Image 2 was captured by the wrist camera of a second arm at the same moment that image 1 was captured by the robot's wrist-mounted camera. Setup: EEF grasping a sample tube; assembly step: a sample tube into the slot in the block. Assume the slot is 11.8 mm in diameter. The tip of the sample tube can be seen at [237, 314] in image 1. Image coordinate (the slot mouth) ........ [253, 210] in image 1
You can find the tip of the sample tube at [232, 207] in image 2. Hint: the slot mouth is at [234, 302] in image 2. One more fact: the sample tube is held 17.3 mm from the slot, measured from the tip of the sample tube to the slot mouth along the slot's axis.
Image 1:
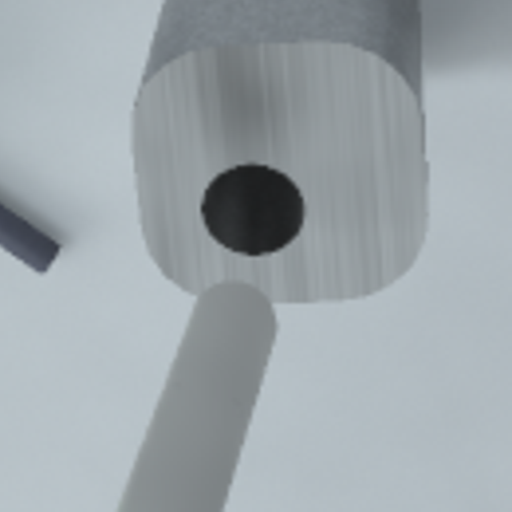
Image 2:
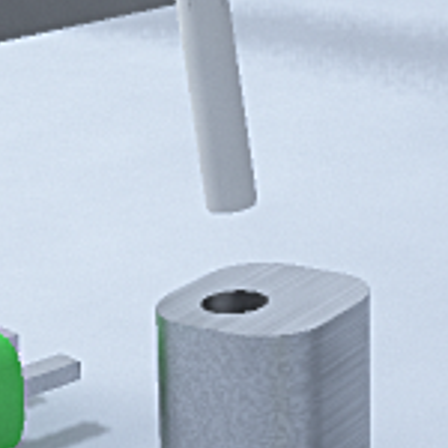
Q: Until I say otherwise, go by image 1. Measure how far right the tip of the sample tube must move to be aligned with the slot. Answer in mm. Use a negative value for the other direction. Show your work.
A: Tip at [237, 314], slot at [253, 210]
Gap along the axis ≈ 17.3 mm
Pushed straight in, it lands at [251, 209]
Its miss has a component of 2.0 px left
Scale that way ≈ 8.85 px/mm
Offset = 2.0 / 8.85 = 0.2 mm
=> +0.2

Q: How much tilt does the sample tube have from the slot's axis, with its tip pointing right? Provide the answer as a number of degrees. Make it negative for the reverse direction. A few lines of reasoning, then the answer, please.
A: Tip at [237, 314]
20 mm back along its center line: [185, 467]
If it were straight, that would be at [216, 467]
The difference has a component of 31.2 px left
At about 11.08 px/mm, that's 31.2 / 11.08 = 2.8 mm
Its tail end leans asin(2.8 / 20) = 8° that way, so its tip points right
=> +8

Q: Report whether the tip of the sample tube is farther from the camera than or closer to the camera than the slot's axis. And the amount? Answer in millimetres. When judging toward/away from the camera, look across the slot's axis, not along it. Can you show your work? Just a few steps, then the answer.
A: Image 1: tip at [237, 314], slot at [253, 210]
Image 2: tip at [232, 207], slot at [234, 302]
Let g be the gap along the axis, d the offset away from image 1's camera, and s the offset to the right in image 1
s ≈ -0.2 mm
In image 1 it looks 10.0 mm out along the axis: 0.58 g + 0.81 d = 10.0
In image 2 it looks 16.3 mm out along the axis: 0.94 g - 0.24 d - 0.26 s = 16.3
Solving: g = 17.3 mm, d = 0.0 mm
=> 0.0 mm

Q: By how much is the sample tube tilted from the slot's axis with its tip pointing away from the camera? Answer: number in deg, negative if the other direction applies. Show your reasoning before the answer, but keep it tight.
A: If it were straight, the sample tube would be seen about 39° from end-on
It's seen about 41° from end-on
Its tail end leans 41 - 39 = 2° farther from the camera, so its tip points closer to the camera
=> -2
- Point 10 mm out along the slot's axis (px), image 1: [245, 268]
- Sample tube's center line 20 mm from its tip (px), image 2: [216, 96]
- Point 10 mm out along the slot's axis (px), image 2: [233, 247]
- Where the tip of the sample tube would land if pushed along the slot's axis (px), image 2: [234, 301]
